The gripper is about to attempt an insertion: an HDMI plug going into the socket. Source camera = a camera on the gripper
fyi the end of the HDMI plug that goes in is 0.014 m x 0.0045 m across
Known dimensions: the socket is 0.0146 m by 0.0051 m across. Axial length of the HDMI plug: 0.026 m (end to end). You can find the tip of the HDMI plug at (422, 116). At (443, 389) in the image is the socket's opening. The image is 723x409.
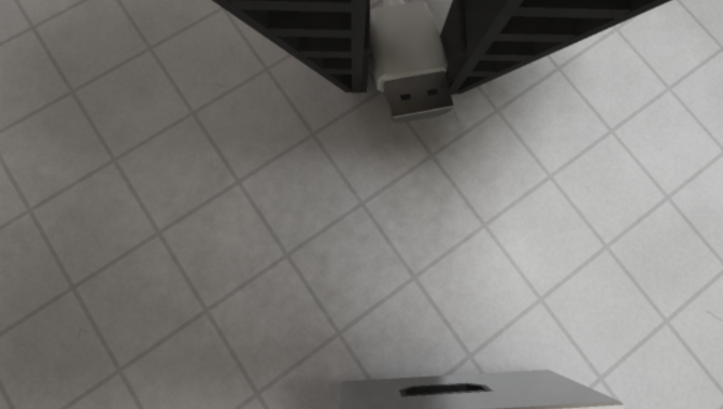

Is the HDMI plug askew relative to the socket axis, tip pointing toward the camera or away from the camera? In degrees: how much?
Away, 1°
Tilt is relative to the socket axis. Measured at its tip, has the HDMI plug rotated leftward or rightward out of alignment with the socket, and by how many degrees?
Rightward, 10°
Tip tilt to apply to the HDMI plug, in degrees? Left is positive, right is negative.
+10°
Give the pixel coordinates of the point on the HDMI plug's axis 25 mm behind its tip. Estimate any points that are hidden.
(397, 19)
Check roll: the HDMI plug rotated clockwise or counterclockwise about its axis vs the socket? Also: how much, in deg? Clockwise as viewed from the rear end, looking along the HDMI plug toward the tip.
0°
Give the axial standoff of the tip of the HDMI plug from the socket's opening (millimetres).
56 mm
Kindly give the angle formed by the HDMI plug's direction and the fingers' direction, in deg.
90°
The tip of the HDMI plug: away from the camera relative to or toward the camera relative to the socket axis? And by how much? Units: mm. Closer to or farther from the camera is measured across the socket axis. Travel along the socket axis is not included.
Away, 4 mm
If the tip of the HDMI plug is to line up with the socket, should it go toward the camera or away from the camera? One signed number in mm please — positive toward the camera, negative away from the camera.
+4
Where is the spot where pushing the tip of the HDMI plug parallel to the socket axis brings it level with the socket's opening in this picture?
(440, 383)
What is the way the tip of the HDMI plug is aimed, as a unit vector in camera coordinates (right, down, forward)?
[0.21, 0.95, -0.21]
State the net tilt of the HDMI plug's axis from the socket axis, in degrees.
10°
